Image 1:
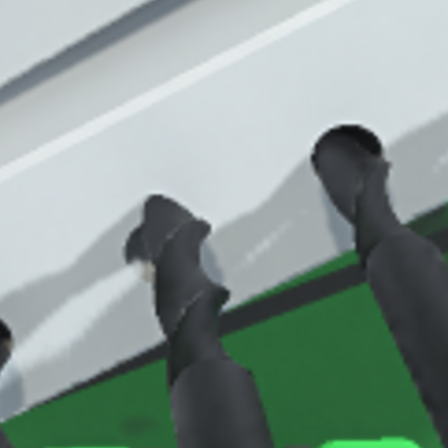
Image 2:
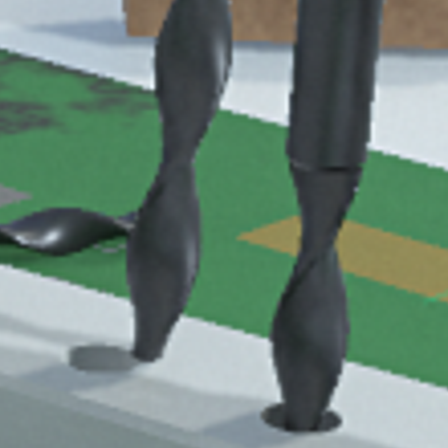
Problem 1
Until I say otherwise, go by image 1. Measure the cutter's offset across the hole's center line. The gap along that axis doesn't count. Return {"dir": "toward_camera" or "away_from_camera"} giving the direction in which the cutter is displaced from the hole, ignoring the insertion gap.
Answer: {"dir": "toward_camera"}
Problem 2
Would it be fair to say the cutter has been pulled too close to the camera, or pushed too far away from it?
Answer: pulled
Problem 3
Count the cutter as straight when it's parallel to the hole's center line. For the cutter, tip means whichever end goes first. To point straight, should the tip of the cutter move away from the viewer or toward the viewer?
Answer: toward
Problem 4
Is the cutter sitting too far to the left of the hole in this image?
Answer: No
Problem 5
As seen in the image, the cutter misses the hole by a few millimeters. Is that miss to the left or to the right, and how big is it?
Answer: To the right, 2.2 mm
